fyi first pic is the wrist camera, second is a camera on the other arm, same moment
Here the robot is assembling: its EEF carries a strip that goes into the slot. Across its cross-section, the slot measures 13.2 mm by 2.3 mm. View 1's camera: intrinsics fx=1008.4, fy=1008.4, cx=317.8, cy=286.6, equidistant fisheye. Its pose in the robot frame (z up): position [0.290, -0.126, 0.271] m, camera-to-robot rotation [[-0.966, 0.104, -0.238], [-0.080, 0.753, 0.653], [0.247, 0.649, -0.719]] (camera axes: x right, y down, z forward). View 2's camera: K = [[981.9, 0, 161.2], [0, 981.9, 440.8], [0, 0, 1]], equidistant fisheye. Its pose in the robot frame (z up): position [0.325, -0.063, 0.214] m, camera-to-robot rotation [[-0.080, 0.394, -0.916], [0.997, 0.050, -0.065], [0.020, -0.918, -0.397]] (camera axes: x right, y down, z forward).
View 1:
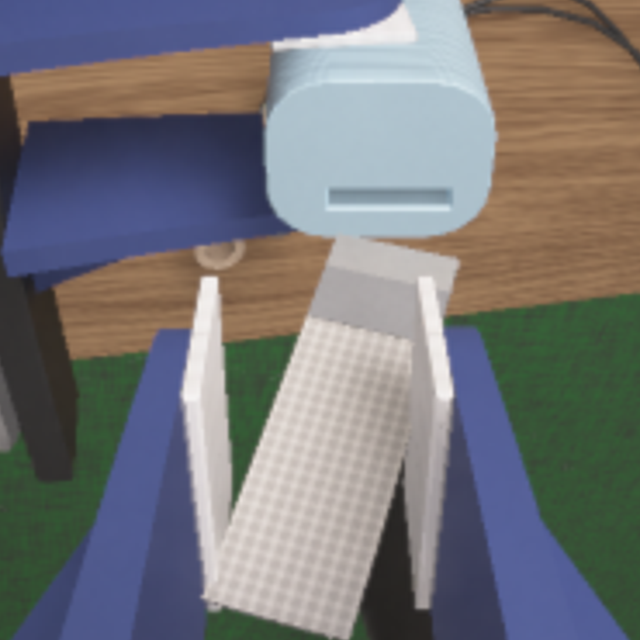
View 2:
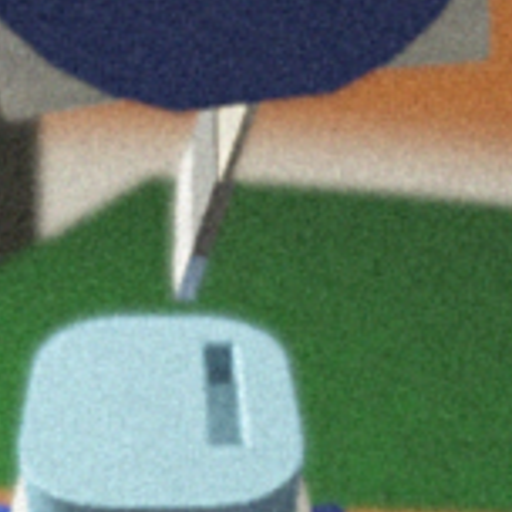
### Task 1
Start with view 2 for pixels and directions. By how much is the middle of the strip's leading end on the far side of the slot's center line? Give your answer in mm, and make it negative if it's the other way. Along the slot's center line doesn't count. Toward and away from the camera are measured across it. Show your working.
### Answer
View 2: tip at [184, 237], slot at [224, 388]
View 1: tip at [397, 249], slot at [389, 199]
Let g be the gap along the axis, d the offset away from view 2's camera, and s the offset to the right in view 2
s ≈ -3.1 mm
In view 2 it looks 10.2 mm out along the axis: 0.83 g + 0.56 d + 0.01 s = 10.2
In view 1 it looks 0.3 mm across the axis (right is positive): 0.98 d - 0.17 s = 0.3
Solving: g = 12.5 mm, d = -0.2 mm
Answer: -0.2

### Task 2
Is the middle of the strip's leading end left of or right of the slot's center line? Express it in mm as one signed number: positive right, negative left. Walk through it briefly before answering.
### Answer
Tip at [184, 237], slot at [224, 388]
Gap along the axis ≈ 12.6 mm
Pushed straight in, it lands at [182, 389]
Its miss has a component of 41.2 px left
Scale that way ≈ 13.41 px/mm
Offset = 41.2 / 13.41 = 3.1 mm
Answer: -3.1

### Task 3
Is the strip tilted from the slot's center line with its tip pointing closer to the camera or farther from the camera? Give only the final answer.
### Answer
farther
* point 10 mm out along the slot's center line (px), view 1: [395, 257]
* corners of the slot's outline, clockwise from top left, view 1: [328, 190], [450, 190], [449, 208], [328, 208]
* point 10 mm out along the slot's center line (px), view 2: [229, 269]
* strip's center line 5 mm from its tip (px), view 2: [203, 182]
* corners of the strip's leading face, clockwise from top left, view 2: [178, 179], [194, 182], [192, 302], [174, 299]
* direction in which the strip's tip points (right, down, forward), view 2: [-0.22, 0.56, 0.80]
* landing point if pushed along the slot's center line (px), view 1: [389, 175]

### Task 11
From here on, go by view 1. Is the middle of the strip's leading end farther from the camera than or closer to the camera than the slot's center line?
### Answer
closer

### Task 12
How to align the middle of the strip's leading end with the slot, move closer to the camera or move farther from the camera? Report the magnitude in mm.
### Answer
3.1 mm farther
